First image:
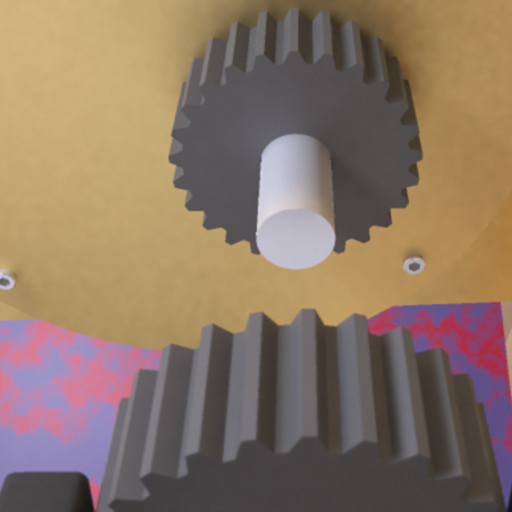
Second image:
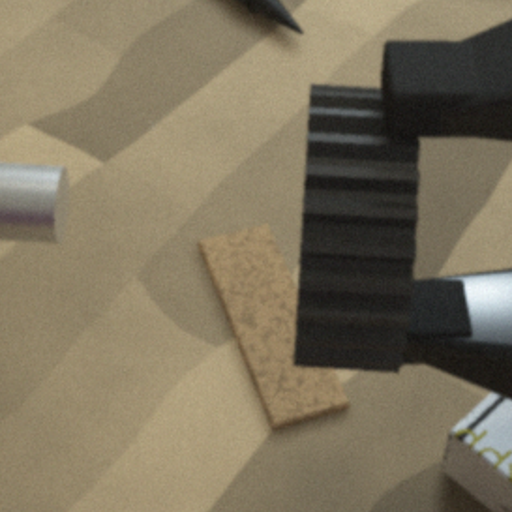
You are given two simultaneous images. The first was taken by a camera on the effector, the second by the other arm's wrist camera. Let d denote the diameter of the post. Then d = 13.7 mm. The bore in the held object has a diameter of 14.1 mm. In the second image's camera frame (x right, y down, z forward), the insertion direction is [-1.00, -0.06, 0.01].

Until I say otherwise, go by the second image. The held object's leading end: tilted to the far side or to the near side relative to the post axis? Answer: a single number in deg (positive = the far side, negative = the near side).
0
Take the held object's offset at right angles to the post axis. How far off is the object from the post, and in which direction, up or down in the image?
1 mm down
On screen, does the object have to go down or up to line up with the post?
Up
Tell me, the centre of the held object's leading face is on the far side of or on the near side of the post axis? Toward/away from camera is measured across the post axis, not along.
Far side
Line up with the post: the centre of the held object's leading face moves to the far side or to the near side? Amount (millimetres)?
1 mm to the near side
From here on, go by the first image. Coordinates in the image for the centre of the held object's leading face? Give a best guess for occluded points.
[301, 441]
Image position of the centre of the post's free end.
[295, 239]
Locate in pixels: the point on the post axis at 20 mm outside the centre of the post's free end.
[295, 322]
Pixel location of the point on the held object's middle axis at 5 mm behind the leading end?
[301, 473]
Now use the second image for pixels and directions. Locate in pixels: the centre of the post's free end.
[62, 205]
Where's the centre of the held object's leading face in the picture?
[301, 223]
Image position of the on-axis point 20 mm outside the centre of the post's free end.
[175, 212]
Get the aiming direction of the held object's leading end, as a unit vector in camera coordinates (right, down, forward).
[-1.00, -0.06, 0.01]
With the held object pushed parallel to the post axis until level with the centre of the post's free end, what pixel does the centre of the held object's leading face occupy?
[62, 209]
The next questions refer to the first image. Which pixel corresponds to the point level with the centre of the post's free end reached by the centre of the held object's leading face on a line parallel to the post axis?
[301, 240]
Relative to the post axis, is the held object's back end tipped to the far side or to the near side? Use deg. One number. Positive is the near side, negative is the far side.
0
